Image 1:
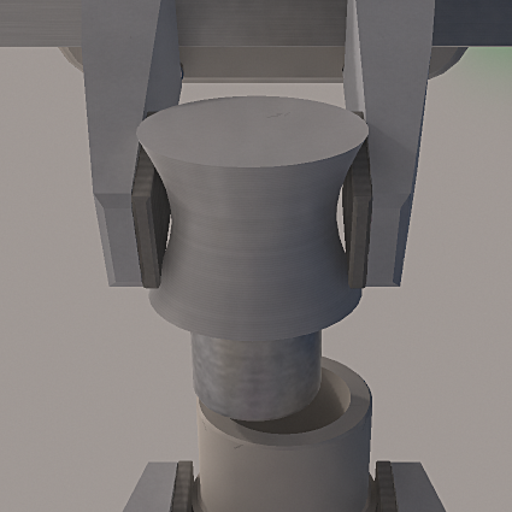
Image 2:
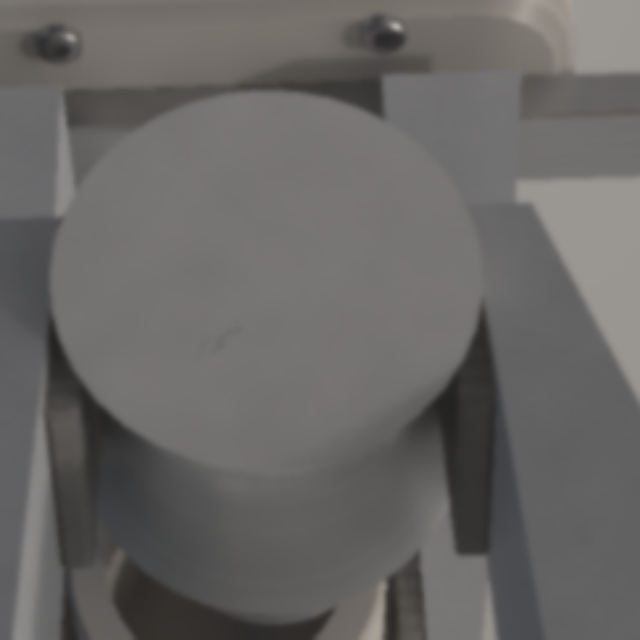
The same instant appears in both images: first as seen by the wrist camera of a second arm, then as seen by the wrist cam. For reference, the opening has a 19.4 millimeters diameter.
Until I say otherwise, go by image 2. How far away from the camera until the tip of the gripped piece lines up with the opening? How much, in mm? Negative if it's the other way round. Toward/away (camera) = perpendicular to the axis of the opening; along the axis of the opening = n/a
-1.8
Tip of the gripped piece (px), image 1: [257, 386]
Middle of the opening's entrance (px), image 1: [284, 395]
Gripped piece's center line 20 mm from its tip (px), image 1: [255, 259]
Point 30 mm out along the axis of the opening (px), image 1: [284, 203]
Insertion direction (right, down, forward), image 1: [0.00, 0.89, 0.46]
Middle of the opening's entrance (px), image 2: [226, 556]
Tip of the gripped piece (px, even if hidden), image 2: [273, 516]
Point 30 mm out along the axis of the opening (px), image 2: [213, 375]
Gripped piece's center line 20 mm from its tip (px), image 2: [269, 397]
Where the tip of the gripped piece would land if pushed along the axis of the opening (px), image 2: [273, 531]
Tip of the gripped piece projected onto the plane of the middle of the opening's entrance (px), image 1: [257, 402]
